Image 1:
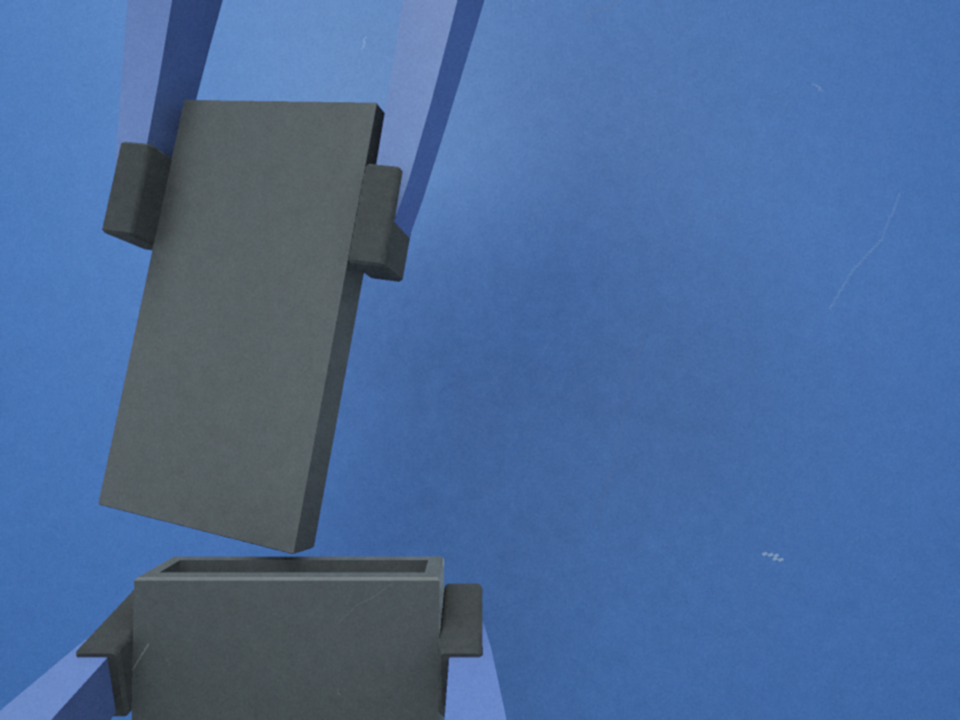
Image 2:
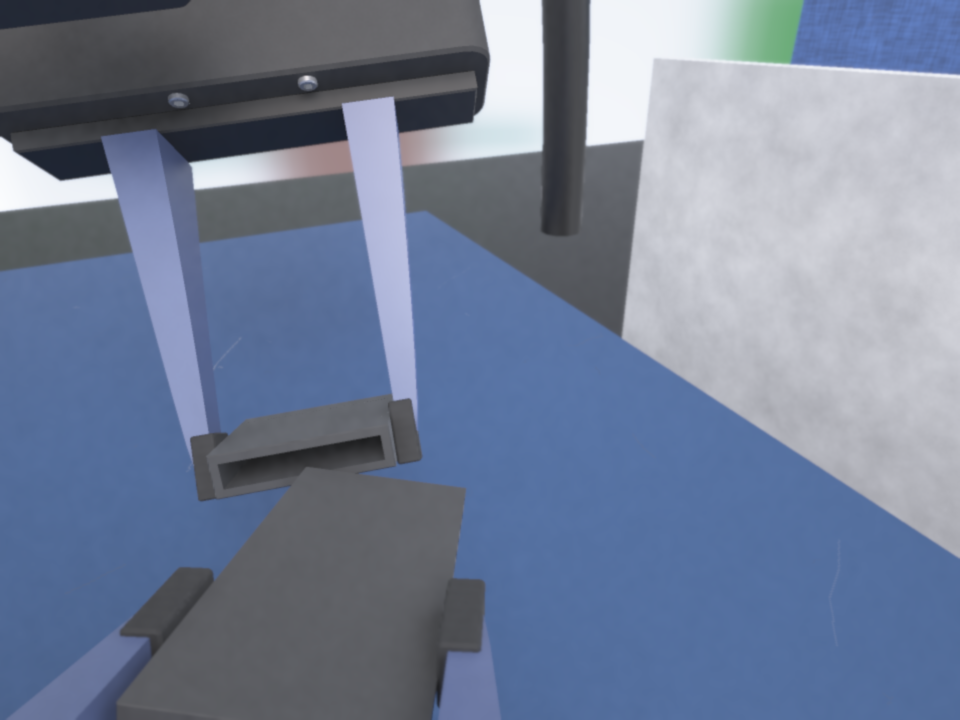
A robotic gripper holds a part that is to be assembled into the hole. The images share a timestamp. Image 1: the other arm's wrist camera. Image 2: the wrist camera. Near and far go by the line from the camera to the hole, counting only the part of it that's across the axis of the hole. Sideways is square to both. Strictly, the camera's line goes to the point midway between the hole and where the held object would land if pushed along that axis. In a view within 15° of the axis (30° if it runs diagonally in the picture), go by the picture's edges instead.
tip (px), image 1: (203, 525)
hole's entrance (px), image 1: (298, 566)
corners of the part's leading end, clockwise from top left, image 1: (97, 504), (126, 501), (313, 548), (293, 554)
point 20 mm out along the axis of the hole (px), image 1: (299, 441)
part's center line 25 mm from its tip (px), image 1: (230, 387)
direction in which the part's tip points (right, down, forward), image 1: [-0.16, 0.98, -0.08]
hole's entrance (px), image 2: (302, 462)
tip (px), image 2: (385, 488)
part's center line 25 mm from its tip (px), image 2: (362, 538)
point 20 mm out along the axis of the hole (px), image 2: (286, 490)
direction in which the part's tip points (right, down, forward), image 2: [0.04, -0.23, 0.97]
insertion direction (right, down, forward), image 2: [-0.11, -0.15, 0.98]
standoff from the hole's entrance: 4.2 mm
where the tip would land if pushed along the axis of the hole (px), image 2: (385, 482)
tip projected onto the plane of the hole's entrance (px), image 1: (202, 549)
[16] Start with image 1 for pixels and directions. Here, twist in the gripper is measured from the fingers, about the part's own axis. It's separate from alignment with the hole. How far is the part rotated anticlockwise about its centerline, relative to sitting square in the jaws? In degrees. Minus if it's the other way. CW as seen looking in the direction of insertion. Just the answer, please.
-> -6
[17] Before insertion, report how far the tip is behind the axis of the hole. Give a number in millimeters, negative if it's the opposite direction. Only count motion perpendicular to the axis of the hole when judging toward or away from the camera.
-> 16.0
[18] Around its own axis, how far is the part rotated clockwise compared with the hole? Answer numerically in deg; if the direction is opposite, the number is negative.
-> 16
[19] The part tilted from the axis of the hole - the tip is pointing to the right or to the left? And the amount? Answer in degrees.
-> 10° left
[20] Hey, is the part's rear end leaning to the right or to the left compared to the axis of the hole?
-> right
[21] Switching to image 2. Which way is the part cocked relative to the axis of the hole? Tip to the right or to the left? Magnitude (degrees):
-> 7° right
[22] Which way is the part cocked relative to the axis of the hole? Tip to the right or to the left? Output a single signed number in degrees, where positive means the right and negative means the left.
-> 7
